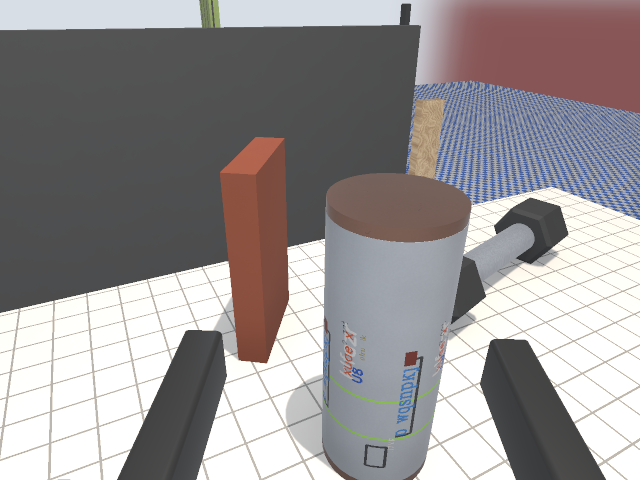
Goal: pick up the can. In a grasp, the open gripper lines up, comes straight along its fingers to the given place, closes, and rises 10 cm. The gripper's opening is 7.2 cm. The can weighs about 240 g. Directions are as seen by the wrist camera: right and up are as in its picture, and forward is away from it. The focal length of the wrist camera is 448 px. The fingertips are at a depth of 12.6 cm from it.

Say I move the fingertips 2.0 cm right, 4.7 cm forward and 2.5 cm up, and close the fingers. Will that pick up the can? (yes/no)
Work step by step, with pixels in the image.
Open fingertips: [303, 256] and [490, 261]
Their height above the table: 11.0 cm
Way in: clear.
The fingers overlap it by 2.2 cm from their tips.
Width at the pads: 5.0 cm
Once gripped, the pads press on it about 15° from head-on.
Weight: about 240 g
Center of mass: [383, 338]
The pads can hold that.
Answer: yes

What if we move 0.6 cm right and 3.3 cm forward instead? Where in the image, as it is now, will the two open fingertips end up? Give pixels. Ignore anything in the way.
[261, 328] and [464, 334]

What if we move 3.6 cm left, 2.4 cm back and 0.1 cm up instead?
[43, 375] and [359, 385]

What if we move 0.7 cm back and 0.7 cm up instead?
[220, 333] and [492, 341]

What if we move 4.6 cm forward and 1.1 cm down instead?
[250, 351] and [439, 357]

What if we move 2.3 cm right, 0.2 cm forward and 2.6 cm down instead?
[306, 440] and [560, 449]

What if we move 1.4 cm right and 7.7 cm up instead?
[274, 80] and [532, 84]

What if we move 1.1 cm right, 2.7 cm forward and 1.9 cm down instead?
[274, 387] and [487, 394]
